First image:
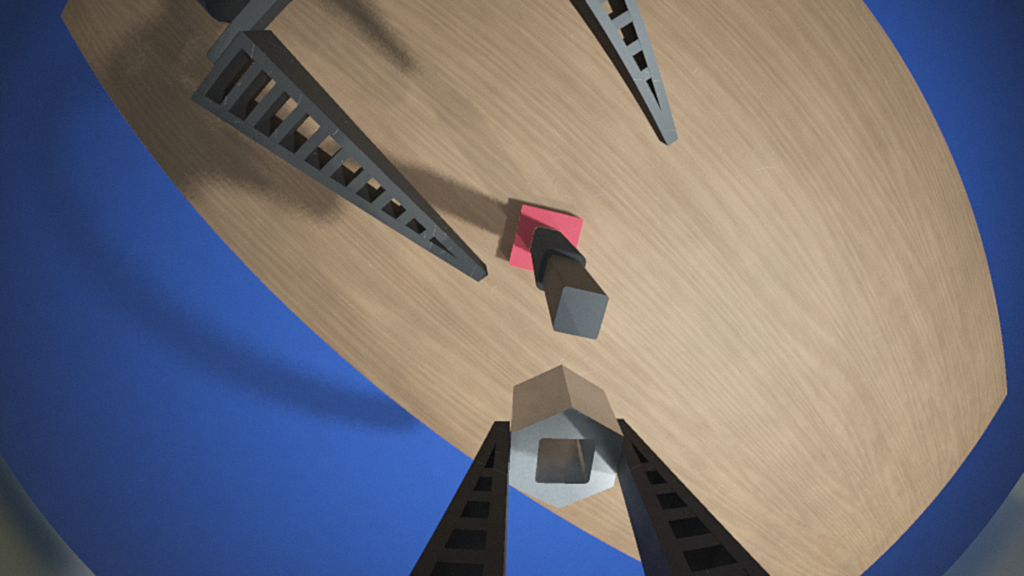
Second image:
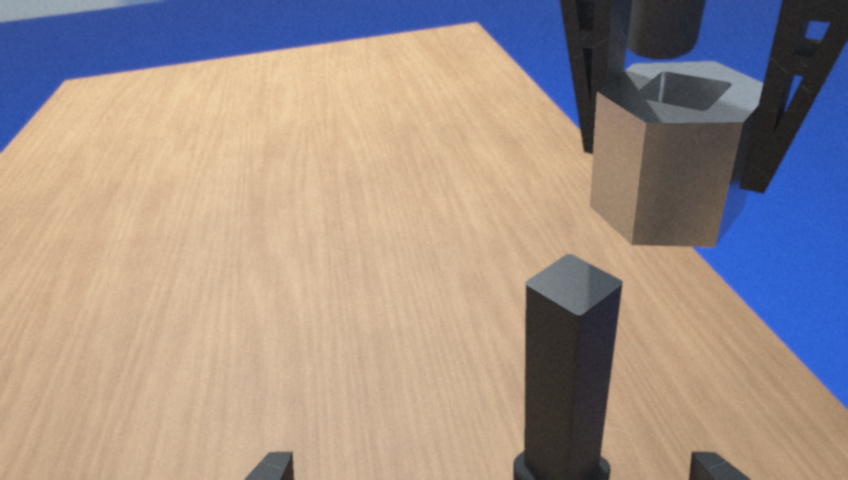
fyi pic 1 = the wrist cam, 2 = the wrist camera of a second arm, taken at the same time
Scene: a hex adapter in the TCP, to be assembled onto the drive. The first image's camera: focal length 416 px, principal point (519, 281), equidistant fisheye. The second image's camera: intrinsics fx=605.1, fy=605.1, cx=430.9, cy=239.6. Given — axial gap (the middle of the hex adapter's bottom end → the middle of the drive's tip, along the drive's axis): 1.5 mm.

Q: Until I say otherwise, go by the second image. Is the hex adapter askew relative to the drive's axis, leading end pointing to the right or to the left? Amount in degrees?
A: 0.6° right

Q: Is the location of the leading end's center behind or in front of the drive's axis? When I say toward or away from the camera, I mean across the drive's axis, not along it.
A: behind

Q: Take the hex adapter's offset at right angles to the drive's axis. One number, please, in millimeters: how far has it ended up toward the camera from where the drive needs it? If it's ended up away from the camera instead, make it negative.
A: -25.4 mm

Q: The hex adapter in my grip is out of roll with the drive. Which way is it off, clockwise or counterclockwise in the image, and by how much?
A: Counterclockwise, by 9.3°.

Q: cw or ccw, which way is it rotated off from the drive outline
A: ccw

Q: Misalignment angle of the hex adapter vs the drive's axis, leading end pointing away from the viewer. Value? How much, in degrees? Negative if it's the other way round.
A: 2.1

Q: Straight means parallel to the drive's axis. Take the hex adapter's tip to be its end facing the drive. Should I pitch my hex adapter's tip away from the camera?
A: No.
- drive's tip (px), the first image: (580, 313)
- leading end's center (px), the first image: (556, 410)
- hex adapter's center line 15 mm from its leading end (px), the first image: (561, 438)
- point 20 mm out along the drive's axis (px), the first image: (593, 340)
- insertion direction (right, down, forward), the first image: [0.00, -0.22, 0.98]
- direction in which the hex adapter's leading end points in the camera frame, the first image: [0.00, -0.18, 0.98]
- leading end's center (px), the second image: (664, 208)
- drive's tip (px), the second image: (573, 282)
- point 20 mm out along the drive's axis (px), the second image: (580, 186)
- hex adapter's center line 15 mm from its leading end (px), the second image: (674, 142)
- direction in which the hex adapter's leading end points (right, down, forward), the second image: [0.10, 0.79, 0.60]
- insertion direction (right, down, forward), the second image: [0.08, 0.81, 0.58]
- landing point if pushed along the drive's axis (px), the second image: (663, 215)
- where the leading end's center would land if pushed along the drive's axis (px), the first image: (556, 408)

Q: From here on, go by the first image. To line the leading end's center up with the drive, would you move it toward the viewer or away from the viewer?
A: toward

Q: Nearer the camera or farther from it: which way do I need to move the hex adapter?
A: Nearer the camera.
